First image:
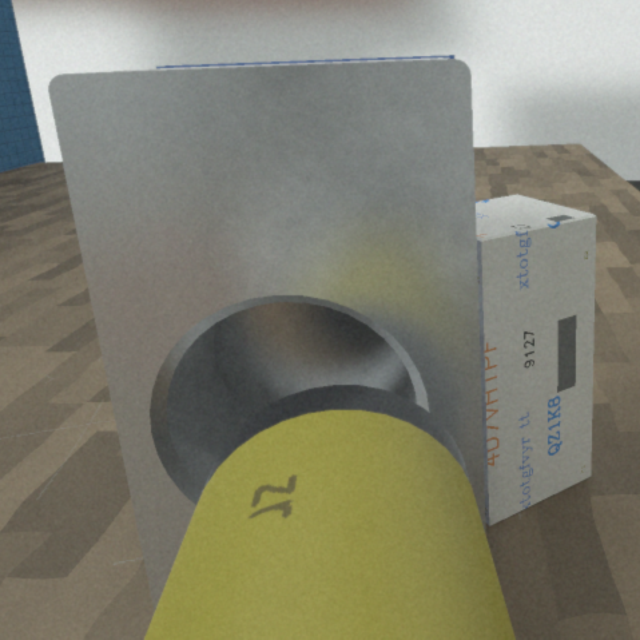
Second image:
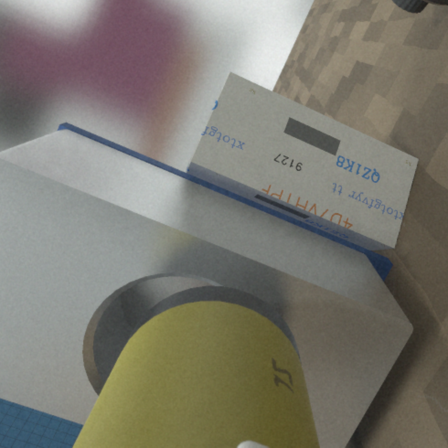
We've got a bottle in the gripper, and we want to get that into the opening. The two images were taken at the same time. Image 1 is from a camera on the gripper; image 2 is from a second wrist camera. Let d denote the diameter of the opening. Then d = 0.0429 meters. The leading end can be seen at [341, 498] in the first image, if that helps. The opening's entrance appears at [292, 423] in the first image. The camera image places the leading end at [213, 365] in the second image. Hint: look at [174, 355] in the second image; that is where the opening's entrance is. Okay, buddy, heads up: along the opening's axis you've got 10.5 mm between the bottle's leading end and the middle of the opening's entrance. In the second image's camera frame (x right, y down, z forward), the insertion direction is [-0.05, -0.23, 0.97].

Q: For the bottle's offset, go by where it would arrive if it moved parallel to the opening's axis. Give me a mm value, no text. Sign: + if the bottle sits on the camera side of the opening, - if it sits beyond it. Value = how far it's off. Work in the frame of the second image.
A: 6.4
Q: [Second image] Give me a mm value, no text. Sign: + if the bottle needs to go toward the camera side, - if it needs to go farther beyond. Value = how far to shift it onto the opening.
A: -6.4
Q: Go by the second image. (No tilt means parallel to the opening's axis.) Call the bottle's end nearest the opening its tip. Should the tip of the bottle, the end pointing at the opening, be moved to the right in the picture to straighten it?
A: No
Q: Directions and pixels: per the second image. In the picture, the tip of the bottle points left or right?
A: right
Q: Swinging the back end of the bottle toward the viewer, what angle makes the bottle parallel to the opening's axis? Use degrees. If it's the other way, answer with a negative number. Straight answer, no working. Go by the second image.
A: -5
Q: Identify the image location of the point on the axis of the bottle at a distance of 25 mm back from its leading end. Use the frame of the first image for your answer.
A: [335, 621]
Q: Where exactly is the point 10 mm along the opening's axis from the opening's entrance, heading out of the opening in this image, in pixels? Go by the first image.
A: [281, 458]
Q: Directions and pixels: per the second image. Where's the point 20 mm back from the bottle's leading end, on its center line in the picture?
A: [205, 424]
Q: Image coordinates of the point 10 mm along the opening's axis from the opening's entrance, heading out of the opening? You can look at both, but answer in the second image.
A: [168, 382]
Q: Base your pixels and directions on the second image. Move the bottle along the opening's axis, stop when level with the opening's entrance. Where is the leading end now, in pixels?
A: [215, 338]
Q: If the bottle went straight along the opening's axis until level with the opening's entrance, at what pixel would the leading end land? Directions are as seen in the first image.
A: [347, 459]
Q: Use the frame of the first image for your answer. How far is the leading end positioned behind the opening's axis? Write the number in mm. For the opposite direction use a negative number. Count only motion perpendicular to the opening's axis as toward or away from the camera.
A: +4.9
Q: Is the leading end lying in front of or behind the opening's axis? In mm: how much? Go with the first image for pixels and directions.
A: Behind, 4.9 mm
